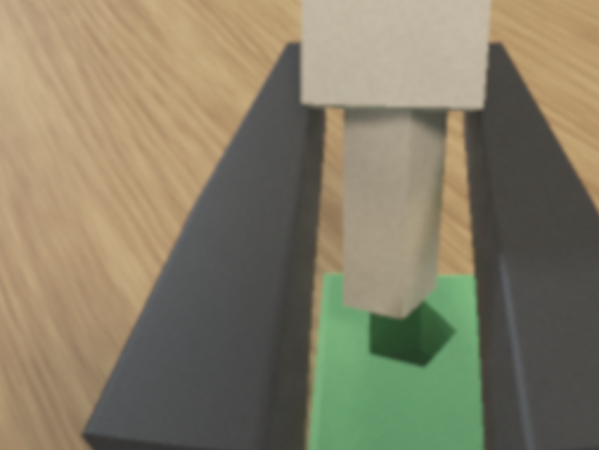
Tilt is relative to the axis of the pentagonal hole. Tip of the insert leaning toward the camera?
Yes

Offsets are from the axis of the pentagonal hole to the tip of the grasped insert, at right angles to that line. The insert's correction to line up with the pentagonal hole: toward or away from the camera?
Away

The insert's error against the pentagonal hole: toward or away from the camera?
Toward

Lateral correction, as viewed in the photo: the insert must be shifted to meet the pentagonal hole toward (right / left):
Right
